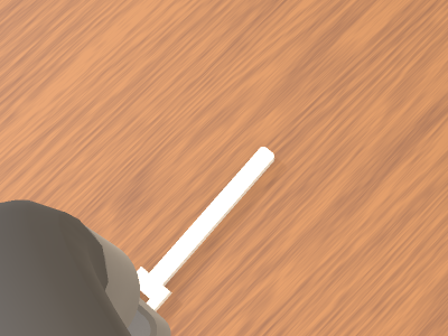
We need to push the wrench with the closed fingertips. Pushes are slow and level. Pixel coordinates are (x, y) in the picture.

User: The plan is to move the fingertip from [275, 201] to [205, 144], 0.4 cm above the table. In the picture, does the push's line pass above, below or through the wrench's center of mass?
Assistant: Above it

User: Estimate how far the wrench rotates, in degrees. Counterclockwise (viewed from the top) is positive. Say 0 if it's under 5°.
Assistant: 30
